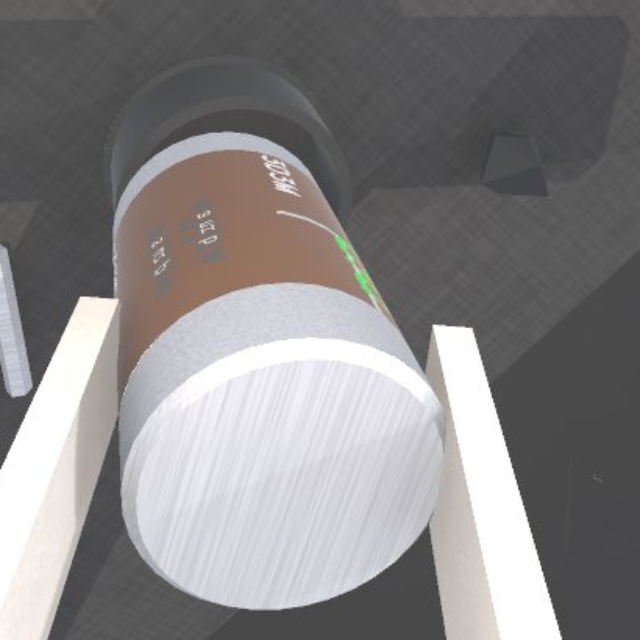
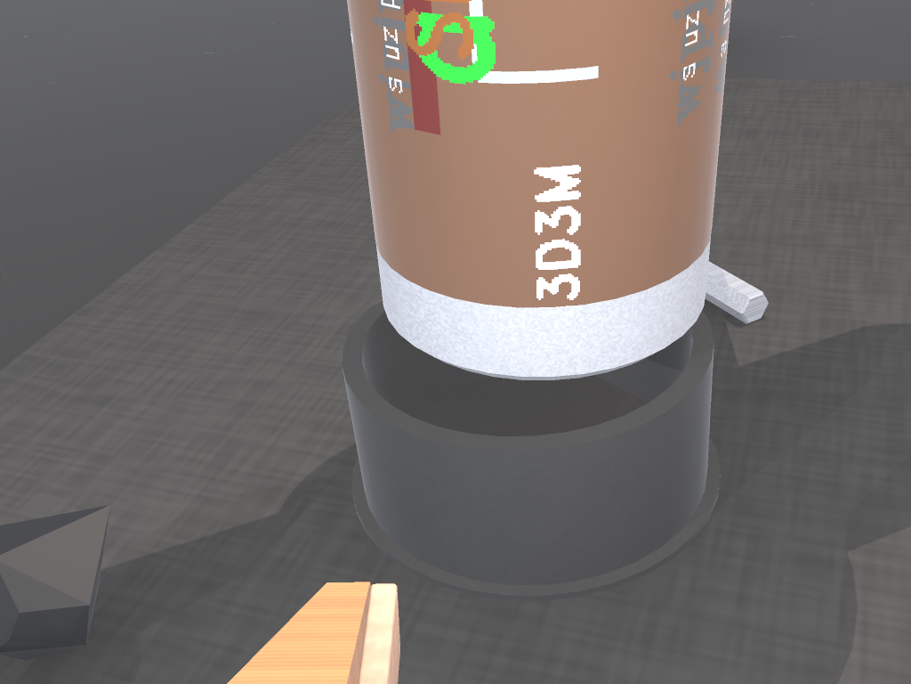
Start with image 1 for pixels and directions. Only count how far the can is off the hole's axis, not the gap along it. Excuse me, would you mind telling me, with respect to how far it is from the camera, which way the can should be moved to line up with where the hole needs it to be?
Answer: Nearer the camera

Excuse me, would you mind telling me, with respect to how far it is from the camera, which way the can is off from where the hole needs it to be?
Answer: Too far from the camera

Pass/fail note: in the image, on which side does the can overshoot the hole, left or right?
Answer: Left

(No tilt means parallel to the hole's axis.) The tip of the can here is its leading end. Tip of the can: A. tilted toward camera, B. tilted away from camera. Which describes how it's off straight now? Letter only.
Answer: B

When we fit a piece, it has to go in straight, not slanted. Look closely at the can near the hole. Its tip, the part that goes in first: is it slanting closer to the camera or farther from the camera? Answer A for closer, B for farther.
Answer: B
